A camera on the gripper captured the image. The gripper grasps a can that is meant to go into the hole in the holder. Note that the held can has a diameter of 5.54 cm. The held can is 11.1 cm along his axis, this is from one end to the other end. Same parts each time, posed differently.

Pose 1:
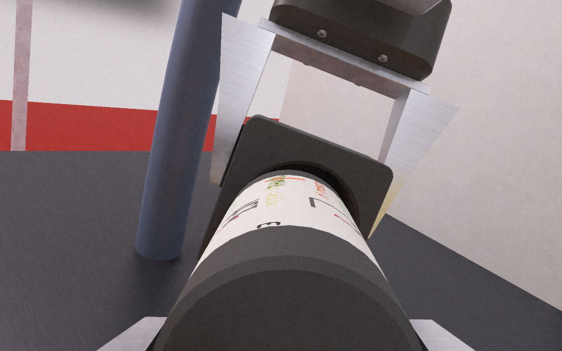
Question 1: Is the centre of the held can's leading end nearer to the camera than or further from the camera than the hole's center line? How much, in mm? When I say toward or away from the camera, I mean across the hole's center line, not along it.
nearer, 1.2 mm
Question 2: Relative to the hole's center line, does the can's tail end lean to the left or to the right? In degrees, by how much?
left, 3 degrees
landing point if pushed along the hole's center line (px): [286, 222]

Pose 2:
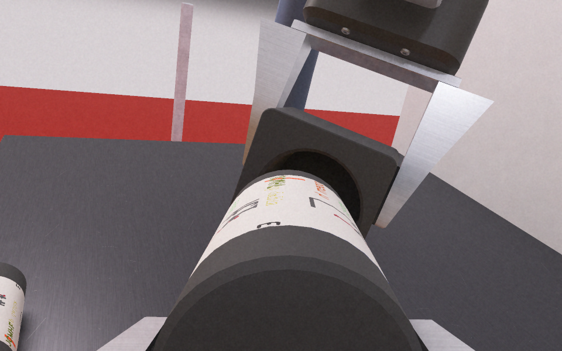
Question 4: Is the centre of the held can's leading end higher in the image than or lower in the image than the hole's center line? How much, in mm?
lower, 3.3 mm
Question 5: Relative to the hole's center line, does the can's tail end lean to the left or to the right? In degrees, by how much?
right, 16 degrees
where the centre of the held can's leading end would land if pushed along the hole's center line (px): [305, 211]

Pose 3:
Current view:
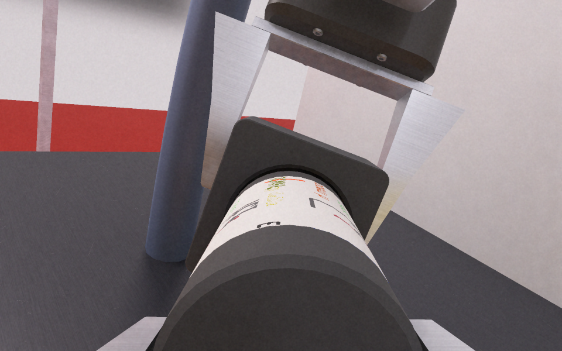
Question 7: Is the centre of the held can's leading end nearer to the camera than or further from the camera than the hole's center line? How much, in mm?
nearer, 0.1 mm
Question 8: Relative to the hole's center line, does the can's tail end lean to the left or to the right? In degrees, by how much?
0 degrees
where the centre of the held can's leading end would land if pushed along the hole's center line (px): [287, 229]

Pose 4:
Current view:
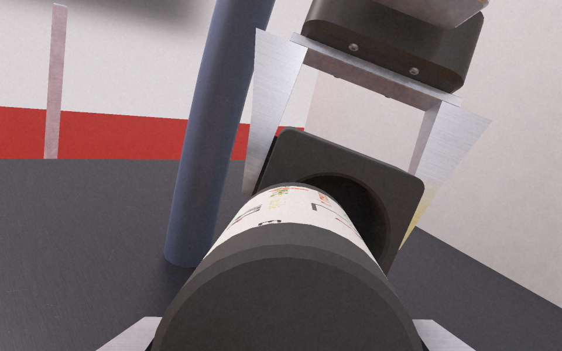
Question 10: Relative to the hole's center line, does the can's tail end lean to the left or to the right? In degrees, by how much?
0 degrees
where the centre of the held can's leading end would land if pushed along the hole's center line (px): [291, 233]

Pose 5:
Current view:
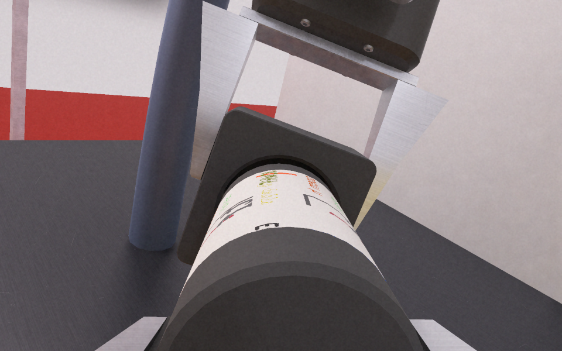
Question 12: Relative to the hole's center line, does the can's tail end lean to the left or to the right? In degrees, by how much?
0 degrees
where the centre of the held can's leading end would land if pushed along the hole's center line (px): [277, 218]

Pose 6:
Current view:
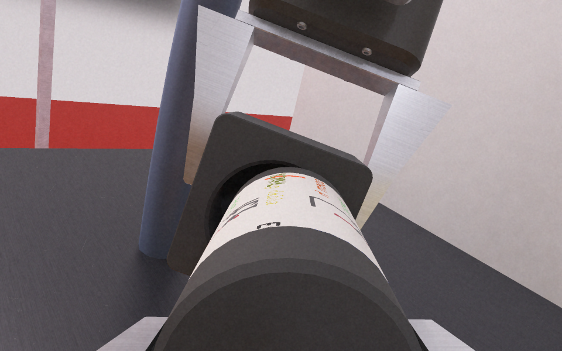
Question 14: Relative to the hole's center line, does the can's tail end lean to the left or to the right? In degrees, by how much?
0 degrees
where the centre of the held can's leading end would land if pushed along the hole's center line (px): [288, 226]

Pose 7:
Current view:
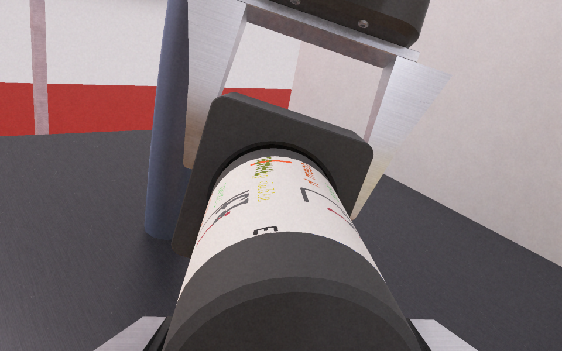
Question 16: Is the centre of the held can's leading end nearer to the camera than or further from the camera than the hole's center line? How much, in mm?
nearer, 0.4 mm
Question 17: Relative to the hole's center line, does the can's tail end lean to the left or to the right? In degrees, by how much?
right, 4 degrees
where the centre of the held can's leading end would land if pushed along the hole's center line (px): [272, 206]

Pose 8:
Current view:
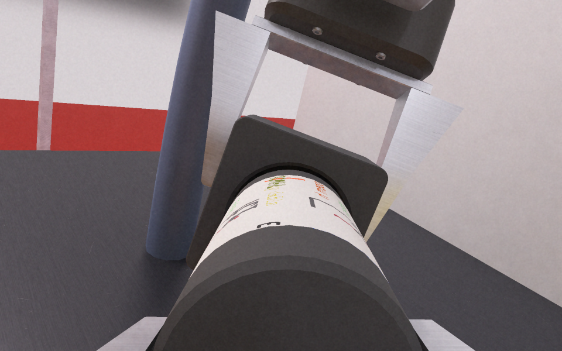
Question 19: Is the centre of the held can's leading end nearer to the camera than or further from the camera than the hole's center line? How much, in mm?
0.0 mm
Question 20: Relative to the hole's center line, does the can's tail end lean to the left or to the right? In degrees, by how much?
0 degrees
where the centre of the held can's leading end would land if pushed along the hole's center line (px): [287, 226]
